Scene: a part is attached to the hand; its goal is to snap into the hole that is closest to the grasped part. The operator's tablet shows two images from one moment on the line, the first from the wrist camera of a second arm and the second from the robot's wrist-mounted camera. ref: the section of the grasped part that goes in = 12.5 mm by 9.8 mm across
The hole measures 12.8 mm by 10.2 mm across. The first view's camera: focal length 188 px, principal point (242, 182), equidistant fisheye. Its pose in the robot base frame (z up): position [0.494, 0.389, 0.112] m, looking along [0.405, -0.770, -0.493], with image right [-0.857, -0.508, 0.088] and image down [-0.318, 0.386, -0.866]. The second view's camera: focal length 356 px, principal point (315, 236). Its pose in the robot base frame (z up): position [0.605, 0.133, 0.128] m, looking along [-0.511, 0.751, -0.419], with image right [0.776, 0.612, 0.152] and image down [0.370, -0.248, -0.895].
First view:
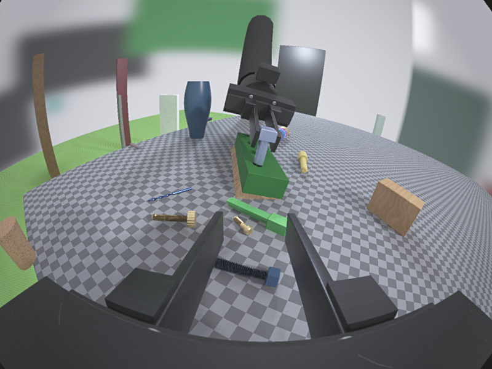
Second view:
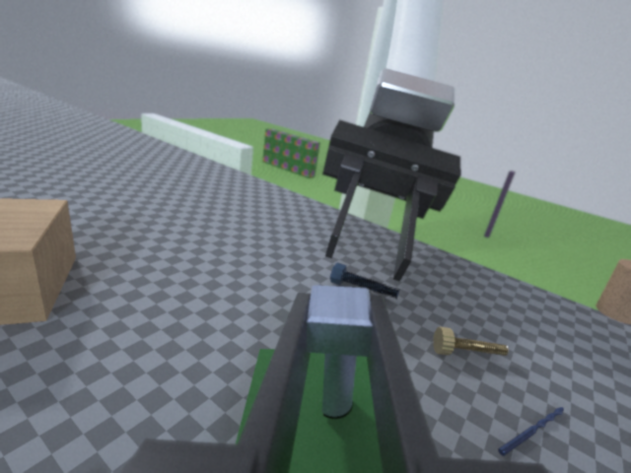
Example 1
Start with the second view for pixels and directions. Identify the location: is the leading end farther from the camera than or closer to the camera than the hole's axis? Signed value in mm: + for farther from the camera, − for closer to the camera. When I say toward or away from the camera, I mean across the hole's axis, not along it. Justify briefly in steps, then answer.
The second view: leading end at (333, 400), hole at (334, 402)
The first view: leading end at (258, 162), hole at (258, 164)
Let g be the gap along the axis, d the offset away from the second view's camera, and s the offset to the right in the second view
s ≈ -0.3 mm
In the second view it looks 0.7 mm out along the axis: 0.65 g + 0.76 d = 0.7
In the first view it looks 2.1 mm out along the axis: 0.93 g - 0.35 d - 0.1 s = 2.1
Solving: g = 1.9 mm, d = -0.7 mm
=> -0.7

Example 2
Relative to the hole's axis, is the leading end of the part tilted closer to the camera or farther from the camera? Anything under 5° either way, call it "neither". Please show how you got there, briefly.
Leading end at (333, 400)
30 mm back along its center line: (338, 328)
If it were straight, that would be at (334, 328)
The difference has a component of 0.2 px closer to the camera
At about 2.18 px/mm, that's 0.2 / 2.18 = 0.1 mm
Its tail end leans asin(0.1 / 30) = 0° that way
=> neither

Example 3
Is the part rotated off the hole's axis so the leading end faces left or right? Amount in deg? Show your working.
Leading end at (333, 400)
30 mm back along its center line: (338, 328)
If it were straight, that would be at (334, 328)
The difference has a component of 3.9 px right
At about 3.35 px/mm, that's 3.9 / 3.35 = 1.2 mm
Its tail end leans asin(1.2 / 30) = 2° that way, so its leading end points left
=> 2° left

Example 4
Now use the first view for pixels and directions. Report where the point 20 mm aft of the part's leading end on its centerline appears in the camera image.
(263, 146)

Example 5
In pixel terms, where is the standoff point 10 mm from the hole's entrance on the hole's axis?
(260, 156)

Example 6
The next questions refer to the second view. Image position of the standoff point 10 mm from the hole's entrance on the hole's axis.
(334, 380)

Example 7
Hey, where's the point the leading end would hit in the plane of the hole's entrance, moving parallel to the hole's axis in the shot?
(333, 404)

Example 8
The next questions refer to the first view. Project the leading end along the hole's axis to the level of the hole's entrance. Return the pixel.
(258, 164)
